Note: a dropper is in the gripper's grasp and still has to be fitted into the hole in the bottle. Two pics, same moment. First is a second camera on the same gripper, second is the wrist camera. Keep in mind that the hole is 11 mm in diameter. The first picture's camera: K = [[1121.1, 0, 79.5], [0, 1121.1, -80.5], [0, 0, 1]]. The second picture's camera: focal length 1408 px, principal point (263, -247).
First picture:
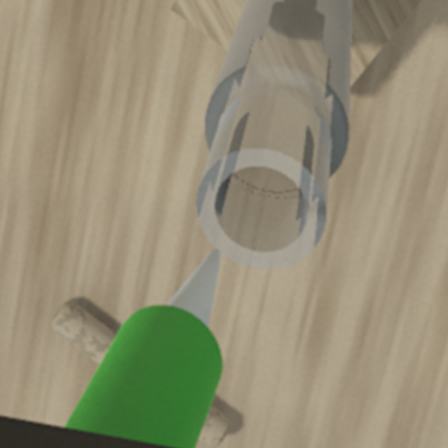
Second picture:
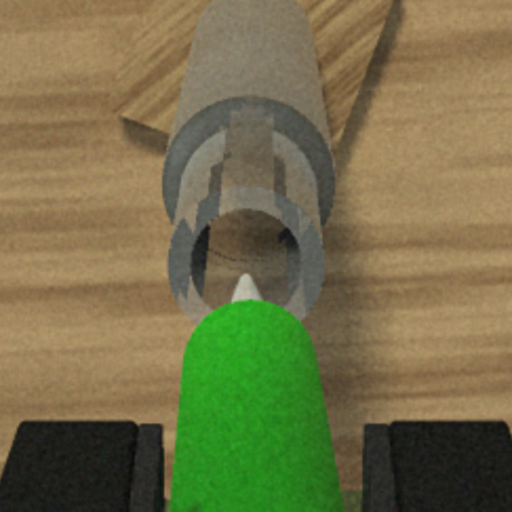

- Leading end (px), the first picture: (216, 253)
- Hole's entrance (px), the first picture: (260, 209)
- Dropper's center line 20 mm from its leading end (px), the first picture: (172, 347)
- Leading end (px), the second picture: (245, 281)
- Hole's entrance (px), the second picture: (246, 264)
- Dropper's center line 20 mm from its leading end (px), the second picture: (249, 361)
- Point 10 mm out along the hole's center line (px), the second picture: (244, 305)
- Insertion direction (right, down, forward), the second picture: [0.00, -0.01, 1.00]
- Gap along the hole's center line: 14 mm
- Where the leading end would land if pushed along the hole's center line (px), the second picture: (247, 226)
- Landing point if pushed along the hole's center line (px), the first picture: (230, 198)

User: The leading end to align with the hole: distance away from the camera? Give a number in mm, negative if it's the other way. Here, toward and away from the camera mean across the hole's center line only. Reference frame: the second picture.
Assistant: +4

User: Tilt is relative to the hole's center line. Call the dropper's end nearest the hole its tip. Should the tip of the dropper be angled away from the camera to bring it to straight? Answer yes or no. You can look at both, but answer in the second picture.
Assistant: no

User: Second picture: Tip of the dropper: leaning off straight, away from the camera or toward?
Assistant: Away
